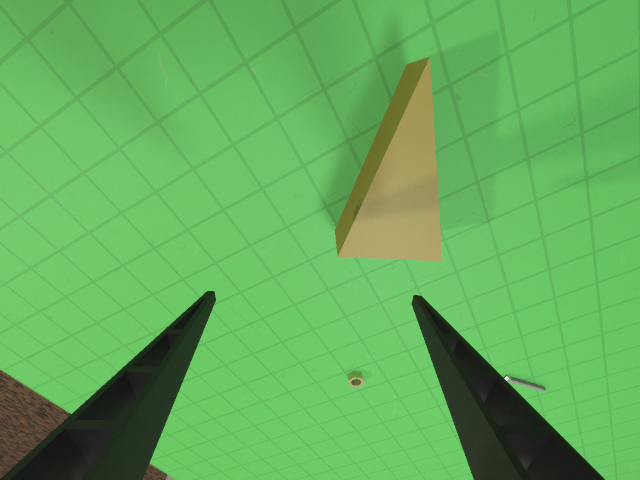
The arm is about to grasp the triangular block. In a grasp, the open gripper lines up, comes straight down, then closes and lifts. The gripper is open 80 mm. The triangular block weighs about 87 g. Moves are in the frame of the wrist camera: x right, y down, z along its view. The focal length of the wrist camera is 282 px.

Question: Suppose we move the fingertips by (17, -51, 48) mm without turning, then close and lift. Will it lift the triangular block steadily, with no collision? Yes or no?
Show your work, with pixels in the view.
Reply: Open fingertips: (275, 189) and (414, 193)
Their height above the table: 13 mm
Way in: a finger hits the triangular block at (432, 210).
Answer: No
